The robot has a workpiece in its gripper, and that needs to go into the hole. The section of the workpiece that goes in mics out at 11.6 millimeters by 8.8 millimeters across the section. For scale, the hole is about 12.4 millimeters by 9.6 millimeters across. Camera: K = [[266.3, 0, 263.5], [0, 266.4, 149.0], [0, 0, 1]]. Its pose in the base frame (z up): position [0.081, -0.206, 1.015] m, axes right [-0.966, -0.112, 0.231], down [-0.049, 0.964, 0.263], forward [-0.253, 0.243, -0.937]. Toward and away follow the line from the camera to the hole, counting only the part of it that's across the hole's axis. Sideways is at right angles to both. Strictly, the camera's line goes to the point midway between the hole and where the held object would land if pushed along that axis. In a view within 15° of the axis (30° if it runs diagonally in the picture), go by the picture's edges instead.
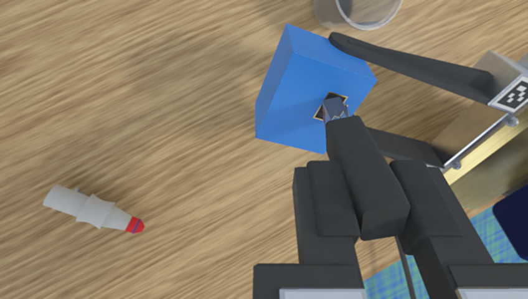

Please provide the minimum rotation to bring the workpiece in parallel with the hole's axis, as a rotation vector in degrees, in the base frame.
[-3, 2, -1]
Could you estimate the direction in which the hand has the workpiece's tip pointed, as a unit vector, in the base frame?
[-0.08, -0.45, -0.89]
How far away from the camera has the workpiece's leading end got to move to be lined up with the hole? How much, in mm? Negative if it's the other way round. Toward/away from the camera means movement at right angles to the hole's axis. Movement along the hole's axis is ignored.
0
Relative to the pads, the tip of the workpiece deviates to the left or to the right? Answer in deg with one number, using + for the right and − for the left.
-4
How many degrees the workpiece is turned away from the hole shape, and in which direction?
30° counterclockwise
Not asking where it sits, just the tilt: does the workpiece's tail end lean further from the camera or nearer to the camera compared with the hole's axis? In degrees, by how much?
2° nearer
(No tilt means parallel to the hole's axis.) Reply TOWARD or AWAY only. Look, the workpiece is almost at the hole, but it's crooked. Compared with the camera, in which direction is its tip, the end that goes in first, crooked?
AWAY
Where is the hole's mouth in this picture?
(329, 107)
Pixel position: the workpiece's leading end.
(331, 110)
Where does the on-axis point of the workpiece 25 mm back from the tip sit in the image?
(351, 154)
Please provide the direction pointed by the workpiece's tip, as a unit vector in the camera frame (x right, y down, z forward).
[-0.07, -0.66, 0.74]
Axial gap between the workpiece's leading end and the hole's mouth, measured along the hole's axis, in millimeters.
2 mm
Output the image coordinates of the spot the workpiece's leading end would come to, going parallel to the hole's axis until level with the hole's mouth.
(329, 107)
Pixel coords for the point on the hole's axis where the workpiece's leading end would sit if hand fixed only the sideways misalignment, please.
(331, 110)
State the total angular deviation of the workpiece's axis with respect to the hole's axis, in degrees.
4
